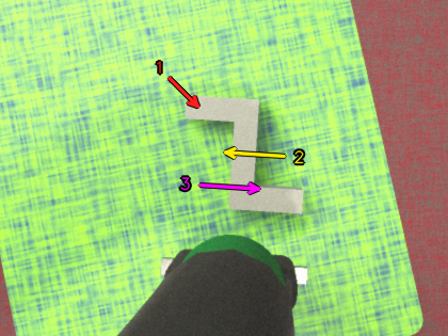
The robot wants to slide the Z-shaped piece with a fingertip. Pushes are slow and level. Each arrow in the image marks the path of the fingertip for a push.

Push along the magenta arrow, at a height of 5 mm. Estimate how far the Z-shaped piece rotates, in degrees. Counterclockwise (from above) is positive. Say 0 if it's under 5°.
29
